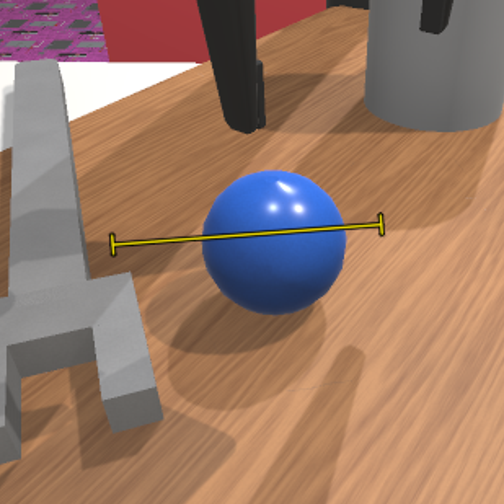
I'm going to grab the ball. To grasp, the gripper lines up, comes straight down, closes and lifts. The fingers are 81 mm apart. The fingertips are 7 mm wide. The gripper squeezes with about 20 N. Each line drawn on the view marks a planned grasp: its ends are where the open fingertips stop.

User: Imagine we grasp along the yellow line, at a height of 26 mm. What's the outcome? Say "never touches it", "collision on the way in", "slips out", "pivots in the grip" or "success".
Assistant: success
